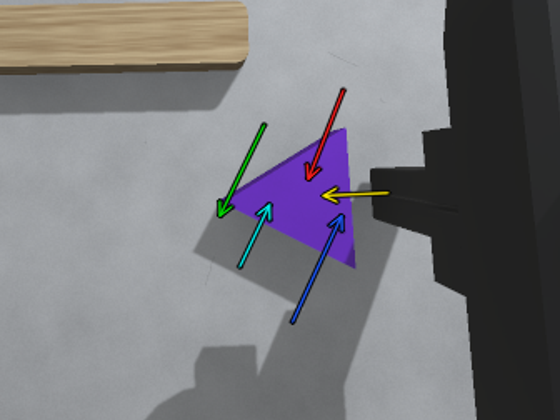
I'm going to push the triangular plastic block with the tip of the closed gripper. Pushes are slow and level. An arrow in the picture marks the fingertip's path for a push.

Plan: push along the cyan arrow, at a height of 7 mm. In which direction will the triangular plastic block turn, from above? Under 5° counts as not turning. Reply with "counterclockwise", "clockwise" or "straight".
clockwise

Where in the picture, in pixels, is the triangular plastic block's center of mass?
[303, 197]

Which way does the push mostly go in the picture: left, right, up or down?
up

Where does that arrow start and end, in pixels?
From [239, 266] to [269, 205]
